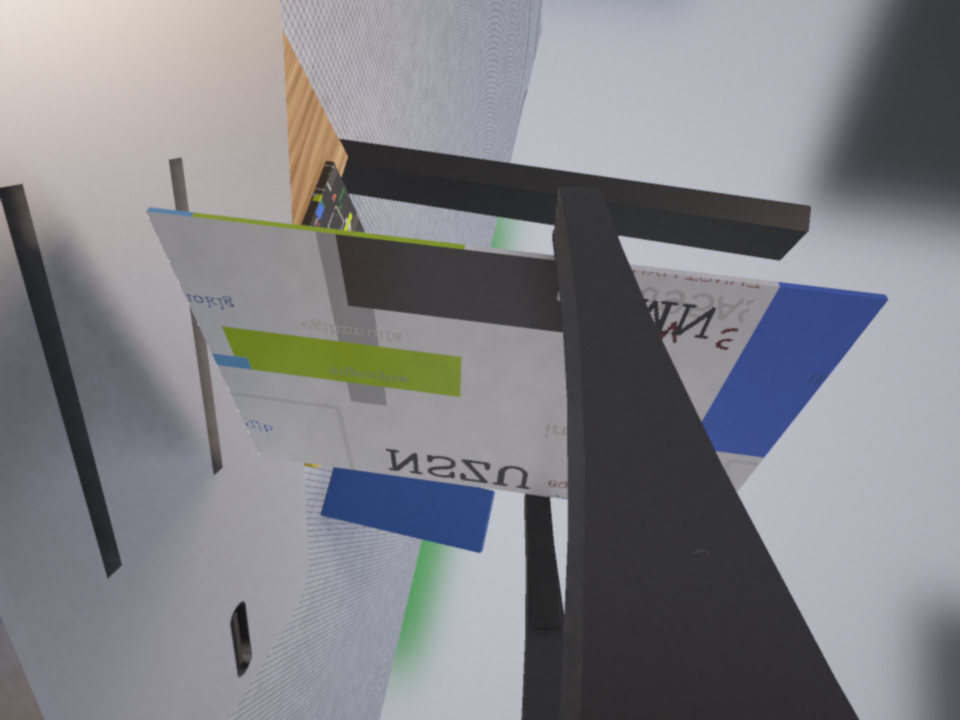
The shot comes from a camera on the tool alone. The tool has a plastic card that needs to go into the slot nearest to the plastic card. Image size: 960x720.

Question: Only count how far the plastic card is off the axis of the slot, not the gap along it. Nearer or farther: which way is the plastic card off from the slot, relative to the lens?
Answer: Nearer
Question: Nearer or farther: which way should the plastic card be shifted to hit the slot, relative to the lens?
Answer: Farther
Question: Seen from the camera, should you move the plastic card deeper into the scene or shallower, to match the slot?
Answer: Deeper
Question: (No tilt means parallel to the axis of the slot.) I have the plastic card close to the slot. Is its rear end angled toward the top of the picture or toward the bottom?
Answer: Top
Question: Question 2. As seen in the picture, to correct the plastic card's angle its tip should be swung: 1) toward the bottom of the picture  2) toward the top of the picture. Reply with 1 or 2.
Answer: 2
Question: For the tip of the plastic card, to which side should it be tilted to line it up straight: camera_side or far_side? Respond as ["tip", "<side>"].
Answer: ["tip", "far_side"]
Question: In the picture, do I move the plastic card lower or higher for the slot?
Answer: Move it higher in the picture.
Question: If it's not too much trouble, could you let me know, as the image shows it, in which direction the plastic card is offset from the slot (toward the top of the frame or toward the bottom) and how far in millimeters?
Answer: Toward the bottom of the frame, 3 mm
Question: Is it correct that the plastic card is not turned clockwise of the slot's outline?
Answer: Yes
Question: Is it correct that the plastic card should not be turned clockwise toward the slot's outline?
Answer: No
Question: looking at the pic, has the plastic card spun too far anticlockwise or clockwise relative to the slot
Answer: anticlockwise
